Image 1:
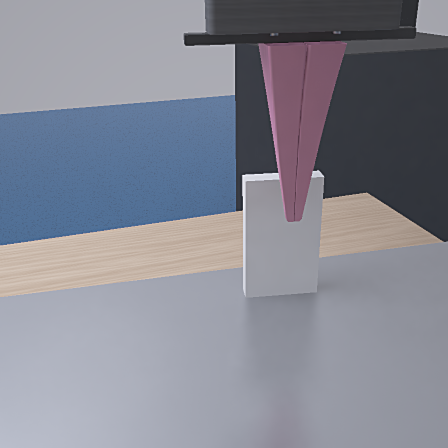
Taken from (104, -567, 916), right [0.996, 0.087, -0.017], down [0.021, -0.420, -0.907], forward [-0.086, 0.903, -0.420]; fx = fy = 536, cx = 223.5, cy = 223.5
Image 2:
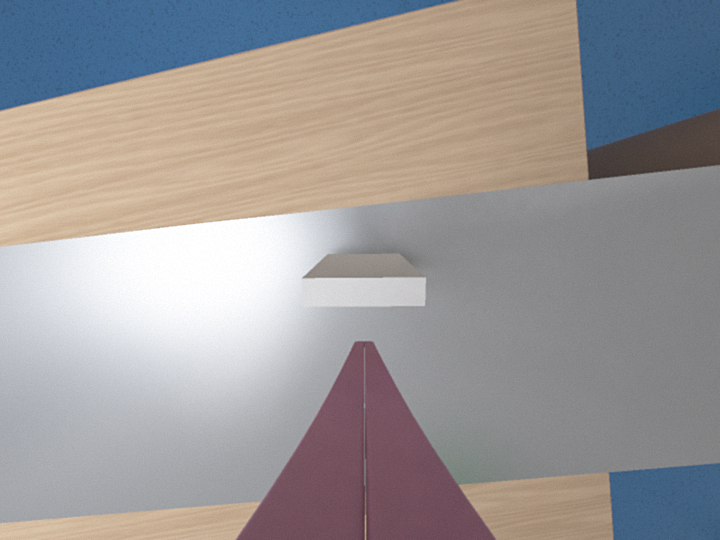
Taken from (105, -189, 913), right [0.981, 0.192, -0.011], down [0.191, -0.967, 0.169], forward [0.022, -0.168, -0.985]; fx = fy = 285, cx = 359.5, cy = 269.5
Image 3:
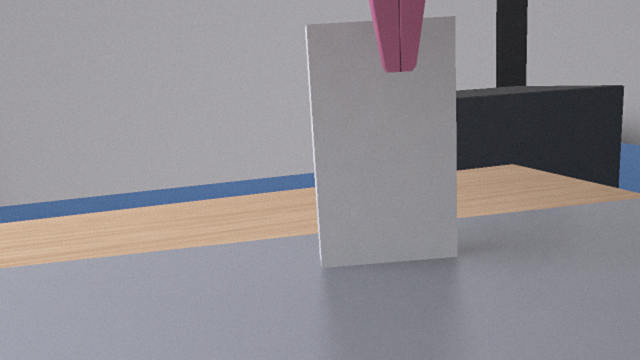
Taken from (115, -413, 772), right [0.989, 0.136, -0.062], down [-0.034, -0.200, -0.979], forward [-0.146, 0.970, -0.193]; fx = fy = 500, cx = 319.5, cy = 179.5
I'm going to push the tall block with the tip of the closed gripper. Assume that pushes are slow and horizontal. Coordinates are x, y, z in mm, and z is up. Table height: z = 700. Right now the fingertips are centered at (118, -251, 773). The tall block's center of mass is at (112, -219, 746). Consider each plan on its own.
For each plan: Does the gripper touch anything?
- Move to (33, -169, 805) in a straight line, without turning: Yes.
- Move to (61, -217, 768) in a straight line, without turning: Yes.
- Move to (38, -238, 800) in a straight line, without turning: No.
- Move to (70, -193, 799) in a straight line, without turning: Yes.
